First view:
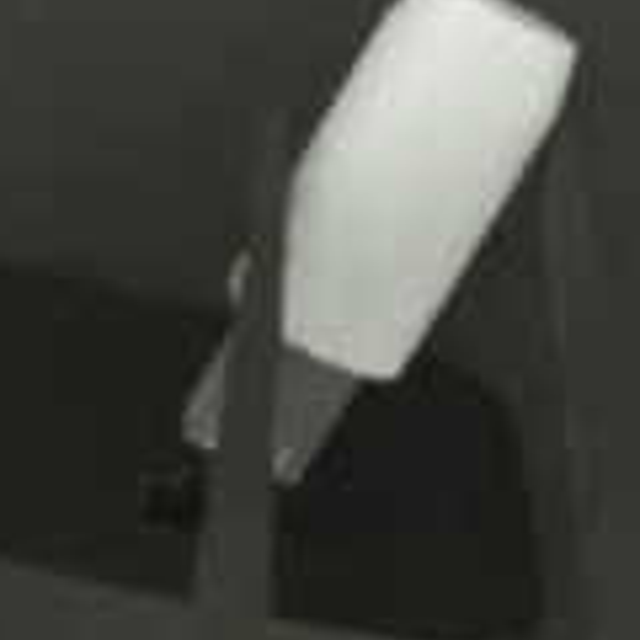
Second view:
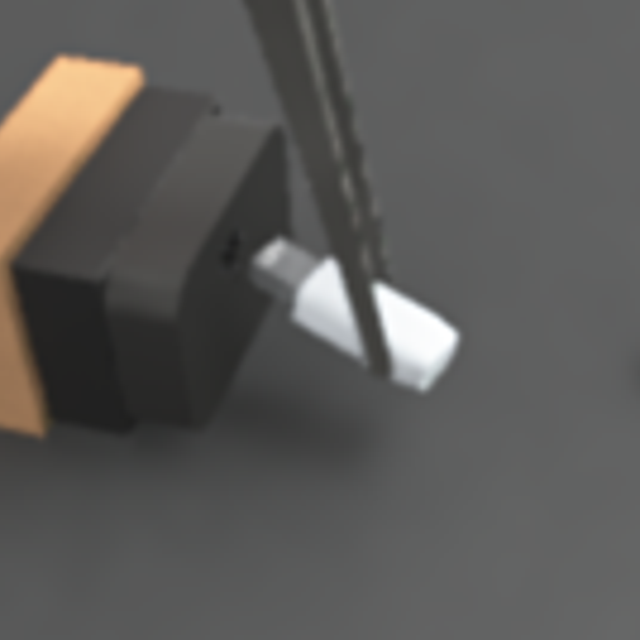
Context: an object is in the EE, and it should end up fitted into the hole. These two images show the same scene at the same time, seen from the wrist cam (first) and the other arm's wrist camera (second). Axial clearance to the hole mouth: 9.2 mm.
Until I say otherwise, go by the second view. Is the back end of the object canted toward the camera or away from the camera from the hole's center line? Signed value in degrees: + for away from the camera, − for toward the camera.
-4
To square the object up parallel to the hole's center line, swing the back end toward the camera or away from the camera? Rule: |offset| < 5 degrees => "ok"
ok
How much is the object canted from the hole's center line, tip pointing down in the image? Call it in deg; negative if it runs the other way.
-19
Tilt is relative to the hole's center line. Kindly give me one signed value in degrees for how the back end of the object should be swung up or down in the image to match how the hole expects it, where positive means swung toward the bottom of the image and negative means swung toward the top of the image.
-19°
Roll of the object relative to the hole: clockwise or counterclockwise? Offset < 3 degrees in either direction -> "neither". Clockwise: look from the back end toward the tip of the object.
neither
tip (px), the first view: [236, 450]
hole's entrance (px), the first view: [204, 513]
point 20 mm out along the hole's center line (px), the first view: [249, 364]
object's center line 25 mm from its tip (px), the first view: [362, 246]
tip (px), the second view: [263, 258]
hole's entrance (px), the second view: [231, 249]
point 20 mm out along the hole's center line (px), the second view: [306, 262]
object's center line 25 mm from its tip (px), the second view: [346, 308]
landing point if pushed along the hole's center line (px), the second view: [229, 253]
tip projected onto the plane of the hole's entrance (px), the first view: [216, 516]
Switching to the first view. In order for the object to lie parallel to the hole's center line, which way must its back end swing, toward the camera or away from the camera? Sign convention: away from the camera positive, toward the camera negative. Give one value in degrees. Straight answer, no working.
-14
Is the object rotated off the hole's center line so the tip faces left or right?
left
